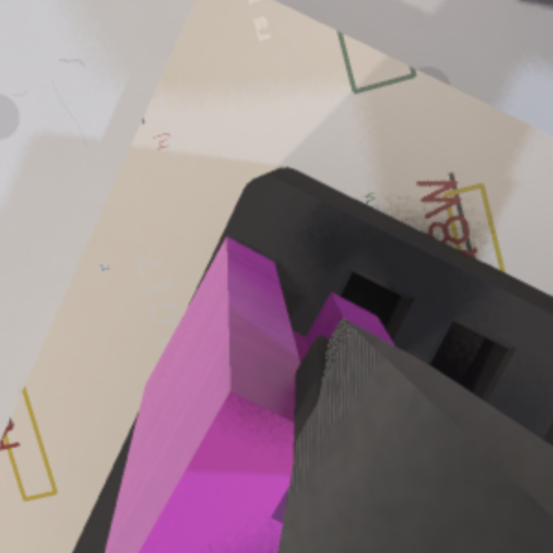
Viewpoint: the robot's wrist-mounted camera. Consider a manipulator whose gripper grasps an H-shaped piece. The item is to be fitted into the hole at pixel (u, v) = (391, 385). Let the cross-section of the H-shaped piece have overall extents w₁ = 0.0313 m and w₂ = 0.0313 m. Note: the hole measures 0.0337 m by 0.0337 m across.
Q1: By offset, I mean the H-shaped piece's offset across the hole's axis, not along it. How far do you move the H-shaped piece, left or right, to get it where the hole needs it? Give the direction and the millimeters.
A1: 24 mm right
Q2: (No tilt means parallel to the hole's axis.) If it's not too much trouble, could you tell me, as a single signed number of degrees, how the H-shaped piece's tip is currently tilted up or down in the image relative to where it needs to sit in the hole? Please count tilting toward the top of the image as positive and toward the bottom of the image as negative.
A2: +3°
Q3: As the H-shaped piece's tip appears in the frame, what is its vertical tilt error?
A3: Tip tilted up
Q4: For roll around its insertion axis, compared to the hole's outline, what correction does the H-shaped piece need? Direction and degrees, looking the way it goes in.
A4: Counterclockwise 3°
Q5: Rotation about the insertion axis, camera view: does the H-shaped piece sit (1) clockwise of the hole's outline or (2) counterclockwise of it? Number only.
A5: 1
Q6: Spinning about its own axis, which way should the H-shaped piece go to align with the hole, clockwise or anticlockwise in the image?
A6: It should go anticlockwise.
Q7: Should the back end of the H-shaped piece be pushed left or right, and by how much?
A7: Left, 10°
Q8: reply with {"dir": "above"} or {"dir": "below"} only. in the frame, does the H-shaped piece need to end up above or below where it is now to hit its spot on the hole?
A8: {"dir": "below"}
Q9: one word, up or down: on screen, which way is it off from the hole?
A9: up
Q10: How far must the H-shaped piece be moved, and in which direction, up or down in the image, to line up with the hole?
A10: 10 mm down
